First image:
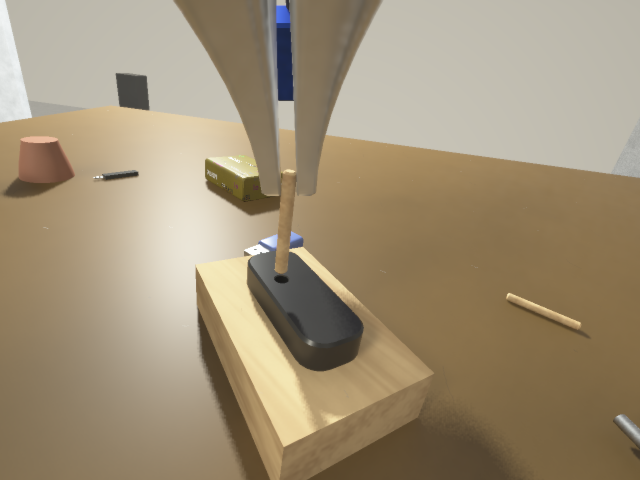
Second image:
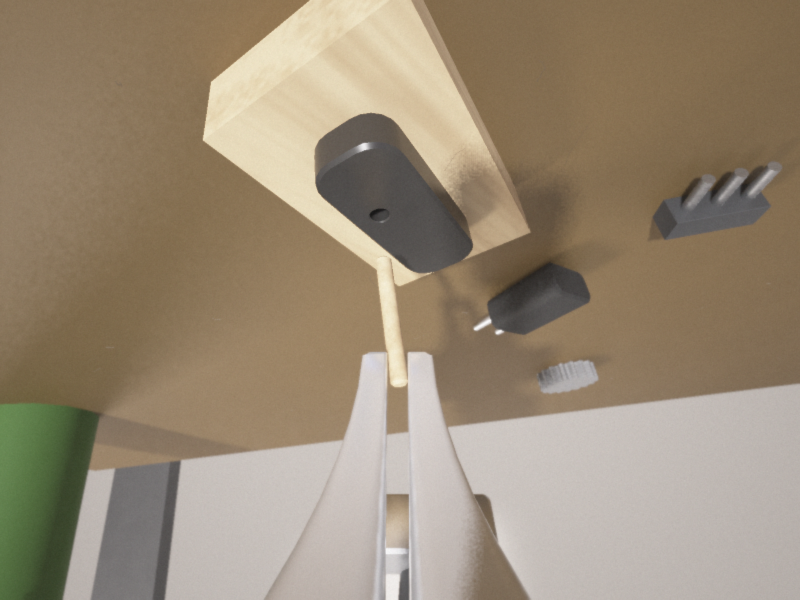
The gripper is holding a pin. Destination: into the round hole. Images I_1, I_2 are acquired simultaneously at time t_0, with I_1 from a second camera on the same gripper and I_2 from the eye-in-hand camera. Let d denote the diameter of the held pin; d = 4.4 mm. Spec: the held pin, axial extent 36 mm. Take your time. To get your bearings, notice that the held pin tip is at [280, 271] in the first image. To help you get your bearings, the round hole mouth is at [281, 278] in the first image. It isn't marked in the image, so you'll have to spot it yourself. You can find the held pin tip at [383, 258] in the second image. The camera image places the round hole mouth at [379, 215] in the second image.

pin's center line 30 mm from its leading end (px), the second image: [396, 360]
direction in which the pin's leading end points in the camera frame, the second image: [-0.13, -0.88, 0.46]
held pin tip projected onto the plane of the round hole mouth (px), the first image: [279, 291]
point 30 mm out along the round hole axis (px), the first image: [288, 205]
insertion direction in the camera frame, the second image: [-0.13, -0.88, 0.46]
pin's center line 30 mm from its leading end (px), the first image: [288, 190]

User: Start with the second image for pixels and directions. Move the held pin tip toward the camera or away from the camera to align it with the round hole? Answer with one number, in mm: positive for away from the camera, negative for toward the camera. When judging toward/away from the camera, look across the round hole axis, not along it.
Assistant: -8.1
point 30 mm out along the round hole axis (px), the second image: [393, 315]
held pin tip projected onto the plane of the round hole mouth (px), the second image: [380, 234]
